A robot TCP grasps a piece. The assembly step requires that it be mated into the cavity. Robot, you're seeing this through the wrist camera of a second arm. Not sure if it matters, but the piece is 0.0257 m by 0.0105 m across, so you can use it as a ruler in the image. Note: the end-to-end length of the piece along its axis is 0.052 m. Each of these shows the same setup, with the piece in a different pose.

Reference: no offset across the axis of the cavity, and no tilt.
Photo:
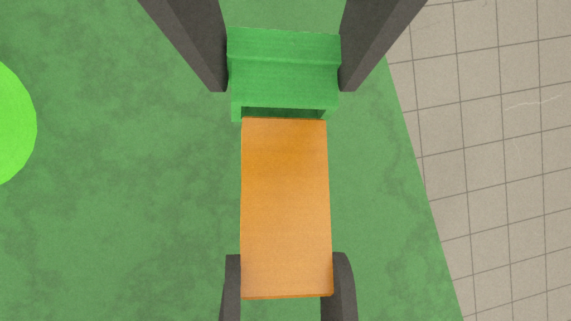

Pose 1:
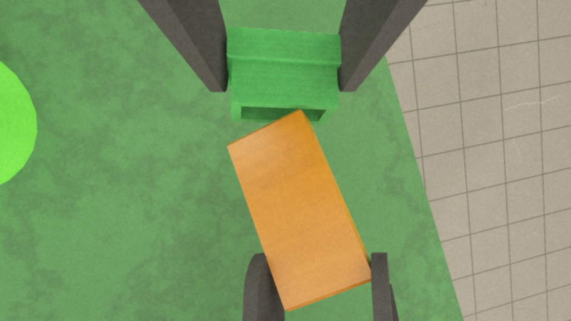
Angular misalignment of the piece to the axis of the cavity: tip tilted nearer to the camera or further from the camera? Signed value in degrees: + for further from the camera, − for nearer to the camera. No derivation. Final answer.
5
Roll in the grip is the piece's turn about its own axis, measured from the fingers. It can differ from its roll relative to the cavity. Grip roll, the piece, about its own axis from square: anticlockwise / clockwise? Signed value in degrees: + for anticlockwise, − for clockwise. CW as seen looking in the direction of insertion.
0
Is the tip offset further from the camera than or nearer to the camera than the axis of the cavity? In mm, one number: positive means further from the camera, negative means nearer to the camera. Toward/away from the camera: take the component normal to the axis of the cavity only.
0.7
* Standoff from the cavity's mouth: 5.1 mm

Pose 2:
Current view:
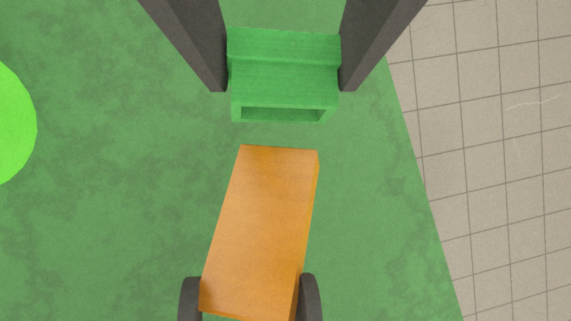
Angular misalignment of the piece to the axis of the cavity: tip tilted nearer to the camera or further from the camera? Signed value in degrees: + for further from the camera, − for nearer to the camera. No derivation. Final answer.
15
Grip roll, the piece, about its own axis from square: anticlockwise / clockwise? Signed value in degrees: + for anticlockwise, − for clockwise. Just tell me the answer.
18
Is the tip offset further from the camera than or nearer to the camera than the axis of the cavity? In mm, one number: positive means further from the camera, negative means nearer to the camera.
8.3
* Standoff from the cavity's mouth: 10.8 mm

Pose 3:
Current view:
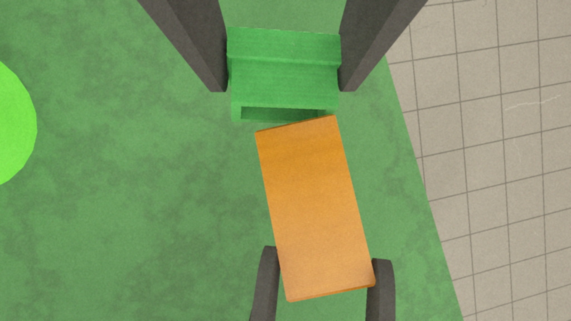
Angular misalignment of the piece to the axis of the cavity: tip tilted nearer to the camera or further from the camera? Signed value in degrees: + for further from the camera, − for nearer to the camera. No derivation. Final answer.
-2
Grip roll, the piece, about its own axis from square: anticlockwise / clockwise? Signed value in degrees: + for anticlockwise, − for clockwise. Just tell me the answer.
-1
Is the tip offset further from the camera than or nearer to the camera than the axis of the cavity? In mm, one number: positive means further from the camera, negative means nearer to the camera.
2.4
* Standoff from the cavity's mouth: 3.2 mm

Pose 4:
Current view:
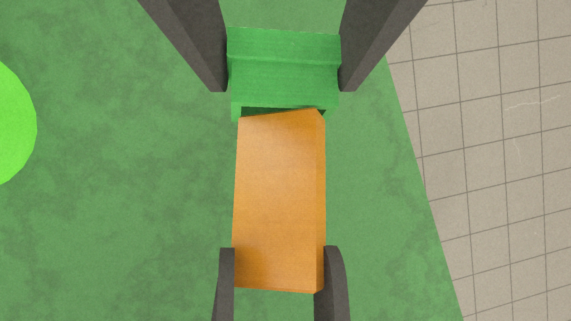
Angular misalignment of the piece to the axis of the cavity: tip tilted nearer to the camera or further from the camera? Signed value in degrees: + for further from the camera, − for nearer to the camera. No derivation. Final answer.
0
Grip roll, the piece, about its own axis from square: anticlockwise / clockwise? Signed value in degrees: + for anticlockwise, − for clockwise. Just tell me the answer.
29
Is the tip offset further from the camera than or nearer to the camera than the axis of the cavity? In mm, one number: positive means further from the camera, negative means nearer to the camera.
0.1
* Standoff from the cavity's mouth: 0.6 mm

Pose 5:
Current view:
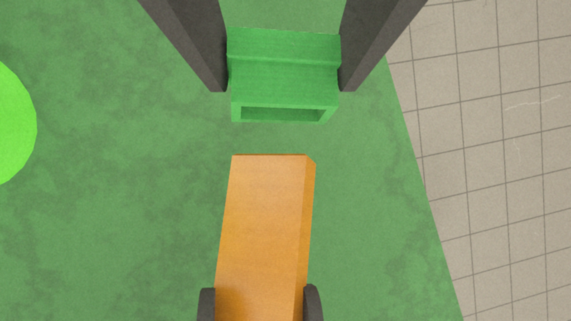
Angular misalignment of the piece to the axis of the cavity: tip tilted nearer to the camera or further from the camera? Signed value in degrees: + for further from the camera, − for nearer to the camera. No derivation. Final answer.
1
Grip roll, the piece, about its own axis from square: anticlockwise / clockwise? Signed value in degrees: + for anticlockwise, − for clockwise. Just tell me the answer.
29
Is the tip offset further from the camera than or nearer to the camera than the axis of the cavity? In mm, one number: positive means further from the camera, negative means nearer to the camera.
6.0
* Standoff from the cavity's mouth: 12.7 mm

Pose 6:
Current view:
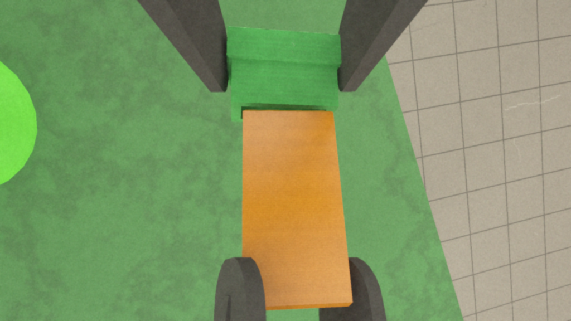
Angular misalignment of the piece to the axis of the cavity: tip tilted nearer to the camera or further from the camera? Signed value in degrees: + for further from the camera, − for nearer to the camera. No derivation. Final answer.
8
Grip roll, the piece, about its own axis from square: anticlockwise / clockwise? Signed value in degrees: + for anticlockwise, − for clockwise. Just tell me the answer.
21
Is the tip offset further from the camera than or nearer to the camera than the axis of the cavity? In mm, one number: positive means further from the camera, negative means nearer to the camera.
-7.1
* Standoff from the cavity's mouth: 3.7 mm

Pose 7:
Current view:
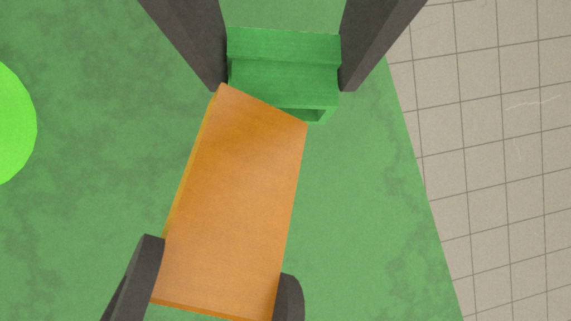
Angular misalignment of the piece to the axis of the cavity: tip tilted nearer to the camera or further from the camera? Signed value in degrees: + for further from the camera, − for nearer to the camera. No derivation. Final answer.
14
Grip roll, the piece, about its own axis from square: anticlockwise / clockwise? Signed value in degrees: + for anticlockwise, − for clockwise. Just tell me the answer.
0
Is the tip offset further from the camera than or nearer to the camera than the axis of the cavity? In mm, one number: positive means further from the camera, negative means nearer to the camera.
-14.3
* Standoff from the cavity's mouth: 4.2 mm
